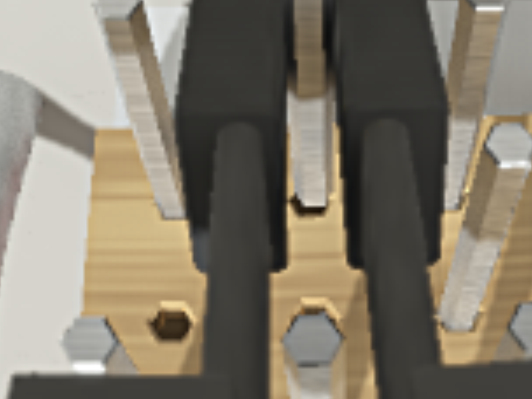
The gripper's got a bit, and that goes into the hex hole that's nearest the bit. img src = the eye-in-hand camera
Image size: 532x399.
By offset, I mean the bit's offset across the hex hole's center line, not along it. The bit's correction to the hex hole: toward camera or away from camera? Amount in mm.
Away from camera, 2.5 mm.

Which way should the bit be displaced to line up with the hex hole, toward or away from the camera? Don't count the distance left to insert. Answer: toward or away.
away

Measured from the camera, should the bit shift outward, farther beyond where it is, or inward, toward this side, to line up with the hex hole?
Outward
